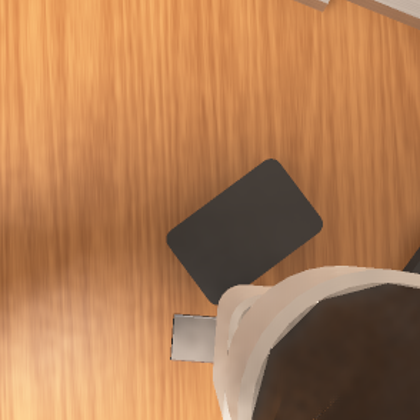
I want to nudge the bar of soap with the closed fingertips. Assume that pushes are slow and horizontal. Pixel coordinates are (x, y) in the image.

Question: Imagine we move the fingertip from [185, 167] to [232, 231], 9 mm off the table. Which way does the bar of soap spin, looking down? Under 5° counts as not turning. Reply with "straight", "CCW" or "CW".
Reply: CCW
